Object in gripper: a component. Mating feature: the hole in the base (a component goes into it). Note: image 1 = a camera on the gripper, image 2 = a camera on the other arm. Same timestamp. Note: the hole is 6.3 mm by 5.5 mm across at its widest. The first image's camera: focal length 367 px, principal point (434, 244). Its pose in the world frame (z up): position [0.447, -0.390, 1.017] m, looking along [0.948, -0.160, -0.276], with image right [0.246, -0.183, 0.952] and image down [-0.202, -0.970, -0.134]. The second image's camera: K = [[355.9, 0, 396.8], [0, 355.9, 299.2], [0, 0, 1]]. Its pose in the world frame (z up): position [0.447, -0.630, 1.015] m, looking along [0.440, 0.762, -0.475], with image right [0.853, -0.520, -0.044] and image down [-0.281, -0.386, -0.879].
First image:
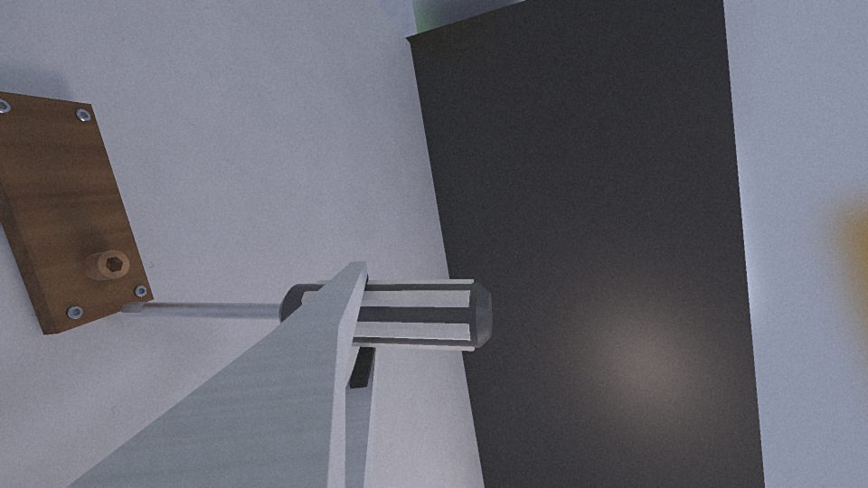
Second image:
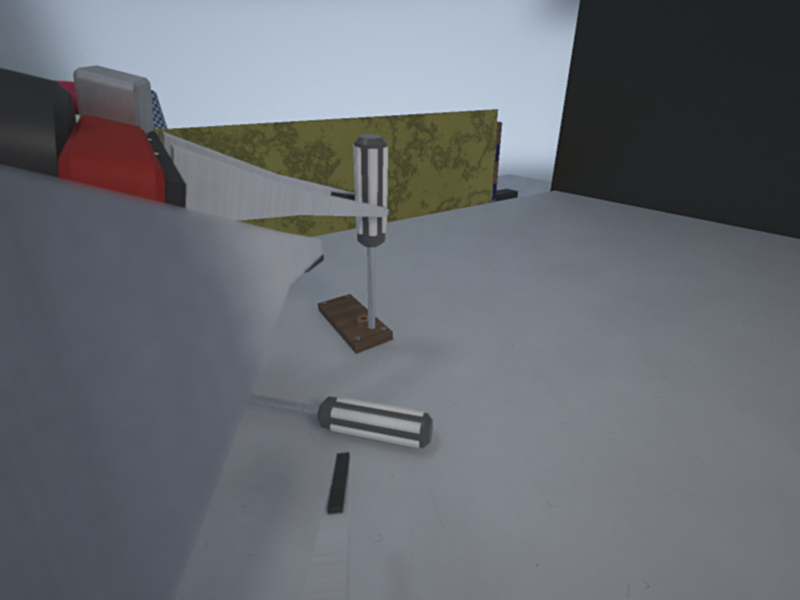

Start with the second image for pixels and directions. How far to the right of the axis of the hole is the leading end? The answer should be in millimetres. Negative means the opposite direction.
5.9
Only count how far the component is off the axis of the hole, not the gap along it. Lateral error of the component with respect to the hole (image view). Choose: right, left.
Right
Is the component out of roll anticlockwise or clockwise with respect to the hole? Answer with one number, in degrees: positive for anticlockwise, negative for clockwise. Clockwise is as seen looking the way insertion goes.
2.2
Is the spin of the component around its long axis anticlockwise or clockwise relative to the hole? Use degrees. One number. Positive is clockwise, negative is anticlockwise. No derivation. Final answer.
-2.2
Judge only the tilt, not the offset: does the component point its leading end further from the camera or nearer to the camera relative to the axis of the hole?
Further
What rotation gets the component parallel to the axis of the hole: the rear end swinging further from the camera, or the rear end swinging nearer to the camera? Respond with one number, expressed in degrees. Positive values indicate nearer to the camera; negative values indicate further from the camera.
-5.3
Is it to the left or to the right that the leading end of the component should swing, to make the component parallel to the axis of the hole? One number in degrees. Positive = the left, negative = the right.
-3.8
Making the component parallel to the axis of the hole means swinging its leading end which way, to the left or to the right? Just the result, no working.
Right
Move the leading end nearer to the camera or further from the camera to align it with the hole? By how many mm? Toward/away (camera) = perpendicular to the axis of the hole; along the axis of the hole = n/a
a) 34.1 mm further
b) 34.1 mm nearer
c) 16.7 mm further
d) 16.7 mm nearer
c
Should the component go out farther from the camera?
Yes
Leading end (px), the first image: (127, 309)
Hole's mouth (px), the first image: (114, 264)
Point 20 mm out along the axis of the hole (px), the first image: (153, 257)
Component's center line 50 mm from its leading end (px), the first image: (238, 310)
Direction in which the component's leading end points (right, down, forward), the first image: [-0.97, 0.03, 0.23]
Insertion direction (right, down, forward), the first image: [-0.95, 0.13, 0.28]
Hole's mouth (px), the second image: (363, 318)
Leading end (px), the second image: (371, 327)
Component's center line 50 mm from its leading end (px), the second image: (371, 270)
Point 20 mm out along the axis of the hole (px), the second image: (361, 297)
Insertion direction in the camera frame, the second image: [0.04, 0.88, 0.47]
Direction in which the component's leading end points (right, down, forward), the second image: [-0.03, 0.84, 0.55]
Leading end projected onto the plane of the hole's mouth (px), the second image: (372, 328)
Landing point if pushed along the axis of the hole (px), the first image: (125, 309)
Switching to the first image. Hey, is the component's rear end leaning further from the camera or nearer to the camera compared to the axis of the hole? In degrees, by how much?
Further, 2.3°
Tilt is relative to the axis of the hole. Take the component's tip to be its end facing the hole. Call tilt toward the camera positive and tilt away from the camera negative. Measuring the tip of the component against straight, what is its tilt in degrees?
+2.3°
